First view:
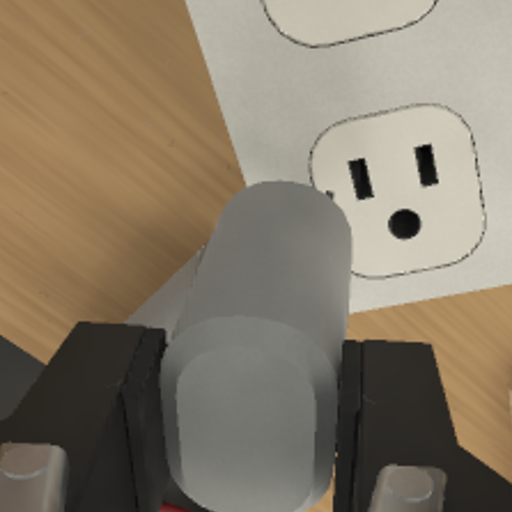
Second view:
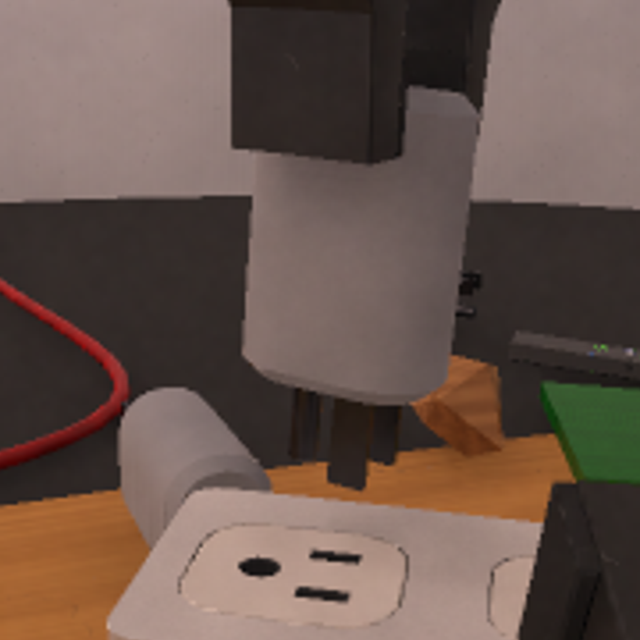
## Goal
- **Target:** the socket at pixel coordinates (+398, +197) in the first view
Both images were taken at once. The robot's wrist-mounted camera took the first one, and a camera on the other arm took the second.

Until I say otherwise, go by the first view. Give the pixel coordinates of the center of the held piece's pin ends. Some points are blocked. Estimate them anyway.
(294, 230)
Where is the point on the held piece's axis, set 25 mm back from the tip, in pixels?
(279, 295)
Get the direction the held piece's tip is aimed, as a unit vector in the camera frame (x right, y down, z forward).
[0.04, -0.60, 0.80]
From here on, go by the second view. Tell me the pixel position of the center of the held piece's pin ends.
(333, 466)
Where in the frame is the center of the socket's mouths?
(296, 571)
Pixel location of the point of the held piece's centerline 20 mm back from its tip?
(344, 352)
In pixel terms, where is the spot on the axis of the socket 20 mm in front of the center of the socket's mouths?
(301, 451)
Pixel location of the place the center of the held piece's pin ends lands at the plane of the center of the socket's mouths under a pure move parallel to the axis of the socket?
(330, 520)
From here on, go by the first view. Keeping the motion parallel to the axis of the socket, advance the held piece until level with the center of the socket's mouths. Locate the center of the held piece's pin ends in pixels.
(299, 206)
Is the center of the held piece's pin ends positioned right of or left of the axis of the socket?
left
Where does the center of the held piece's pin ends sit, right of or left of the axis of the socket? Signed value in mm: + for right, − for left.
-19
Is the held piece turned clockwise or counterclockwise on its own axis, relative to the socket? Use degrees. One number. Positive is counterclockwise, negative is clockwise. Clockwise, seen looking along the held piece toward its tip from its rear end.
-17
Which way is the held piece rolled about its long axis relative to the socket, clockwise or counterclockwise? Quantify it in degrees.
17 degrees clockwise
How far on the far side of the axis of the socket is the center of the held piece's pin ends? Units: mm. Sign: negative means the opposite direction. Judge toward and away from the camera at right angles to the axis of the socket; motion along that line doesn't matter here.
4
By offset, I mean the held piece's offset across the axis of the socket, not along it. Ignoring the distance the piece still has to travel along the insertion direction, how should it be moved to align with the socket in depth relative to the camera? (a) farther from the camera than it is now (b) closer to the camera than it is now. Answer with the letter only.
b
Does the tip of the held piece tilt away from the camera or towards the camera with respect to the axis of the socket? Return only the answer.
away
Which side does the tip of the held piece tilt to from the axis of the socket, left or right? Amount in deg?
1 degree right
